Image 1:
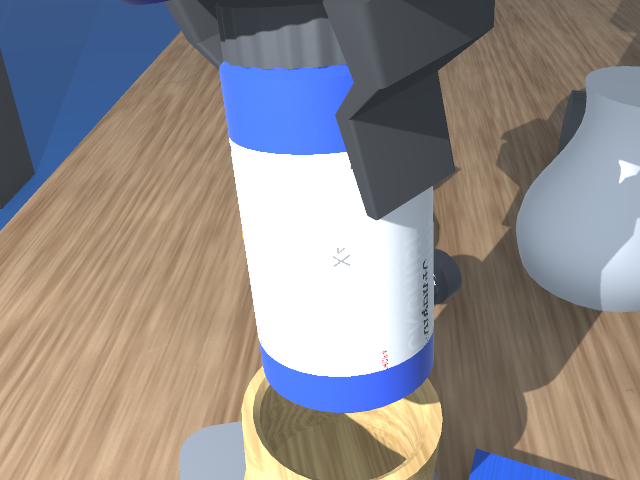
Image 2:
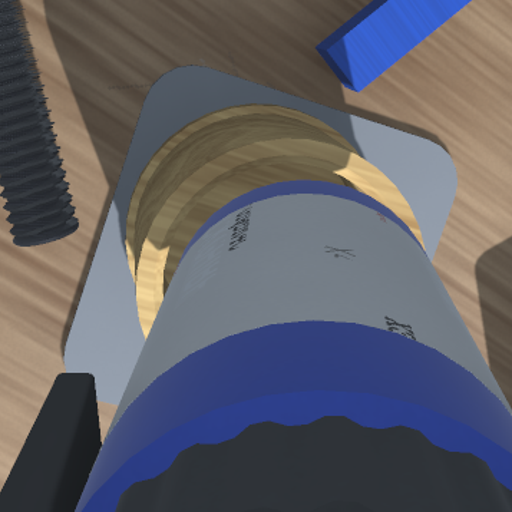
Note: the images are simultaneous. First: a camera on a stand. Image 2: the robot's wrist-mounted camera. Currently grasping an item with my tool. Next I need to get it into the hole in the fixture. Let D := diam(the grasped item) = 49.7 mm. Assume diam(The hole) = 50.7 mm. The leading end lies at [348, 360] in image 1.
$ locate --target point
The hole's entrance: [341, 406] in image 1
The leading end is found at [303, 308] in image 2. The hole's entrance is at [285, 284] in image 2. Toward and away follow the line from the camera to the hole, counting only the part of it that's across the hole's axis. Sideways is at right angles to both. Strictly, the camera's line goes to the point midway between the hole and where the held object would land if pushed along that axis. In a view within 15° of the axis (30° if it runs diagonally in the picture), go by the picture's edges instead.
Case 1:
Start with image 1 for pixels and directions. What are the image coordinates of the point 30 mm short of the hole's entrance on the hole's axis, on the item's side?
[344, 335]

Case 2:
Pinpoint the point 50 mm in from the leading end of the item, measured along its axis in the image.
[335, 203]

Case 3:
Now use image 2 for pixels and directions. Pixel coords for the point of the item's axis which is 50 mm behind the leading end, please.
[310, 443]

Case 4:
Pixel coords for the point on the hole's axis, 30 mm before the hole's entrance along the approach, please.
[316, 339]

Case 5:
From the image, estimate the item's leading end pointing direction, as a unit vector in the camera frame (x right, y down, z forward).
[0.00, -0.14, 0.99]

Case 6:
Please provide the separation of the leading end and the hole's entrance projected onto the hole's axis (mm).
19 mm

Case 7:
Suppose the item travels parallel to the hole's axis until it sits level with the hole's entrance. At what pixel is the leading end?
[285, 276]

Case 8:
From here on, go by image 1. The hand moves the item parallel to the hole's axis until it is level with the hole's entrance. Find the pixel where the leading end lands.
[346, 404]

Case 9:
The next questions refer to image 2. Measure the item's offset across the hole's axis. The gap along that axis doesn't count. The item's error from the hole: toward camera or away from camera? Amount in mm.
Toward camera, 2 mm.

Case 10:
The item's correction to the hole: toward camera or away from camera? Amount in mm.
Away from camera, 2 mm.

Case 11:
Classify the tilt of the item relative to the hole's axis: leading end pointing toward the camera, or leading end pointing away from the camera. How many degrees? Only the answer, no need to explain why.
Away, 5.2 degrees

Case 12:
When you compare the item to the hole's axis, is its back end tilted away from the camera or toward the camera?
Toward

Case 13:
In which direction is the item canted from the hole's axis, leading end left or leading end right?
Right

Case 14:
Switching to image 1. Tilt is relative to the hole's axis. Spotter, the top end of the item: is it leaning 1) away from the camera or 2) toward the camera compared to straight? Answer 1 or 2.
1

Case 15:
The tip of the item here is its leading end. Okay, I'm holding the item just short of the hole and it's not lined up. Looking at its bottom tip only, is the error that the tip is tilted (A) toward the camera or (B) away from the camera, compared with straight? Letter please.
A
